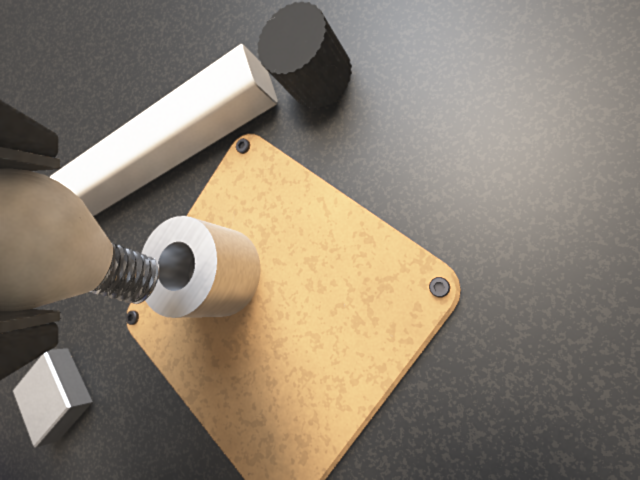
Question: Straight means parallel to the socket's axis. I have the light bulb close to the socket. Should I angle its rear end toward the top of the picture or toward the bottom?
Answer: Bottom
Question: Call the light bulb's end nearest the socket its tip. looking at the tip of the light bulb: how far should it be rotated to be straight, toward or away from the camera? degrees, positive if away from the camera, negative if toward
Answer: +11.4°
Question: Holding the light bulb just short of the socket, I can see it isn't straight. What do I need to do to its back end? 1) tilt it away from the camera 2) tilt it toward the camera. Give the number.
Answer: 2
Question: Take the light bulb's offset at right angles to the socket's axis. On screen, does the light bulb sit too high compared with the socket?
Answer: No
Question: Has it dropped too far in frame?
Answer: Yes
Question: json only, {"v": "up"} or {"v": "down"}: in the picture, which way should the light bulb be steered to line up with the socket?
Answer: {"v": "up"}
